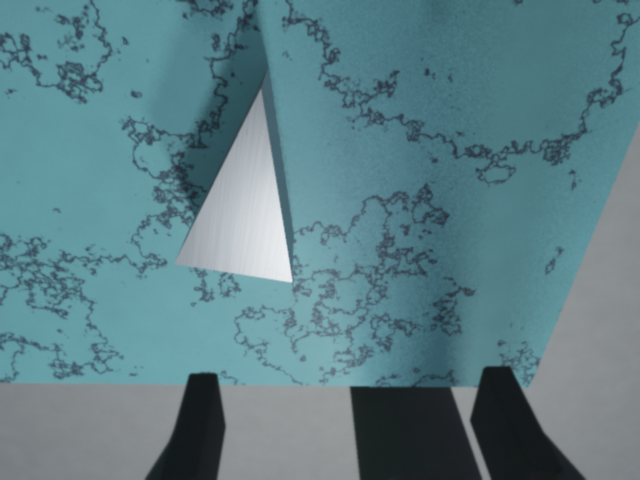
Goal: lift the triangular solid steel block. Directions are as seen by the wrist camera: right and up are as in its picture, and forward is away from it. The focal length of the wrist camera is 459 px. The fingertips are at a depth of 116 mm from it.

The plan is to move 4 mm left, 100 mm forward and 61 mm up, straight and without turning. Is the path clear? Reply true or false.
false

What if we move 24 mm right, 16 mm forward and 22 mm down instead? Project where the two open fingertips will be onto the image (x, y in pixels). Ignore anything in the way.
[317, 459] and [538, 453]
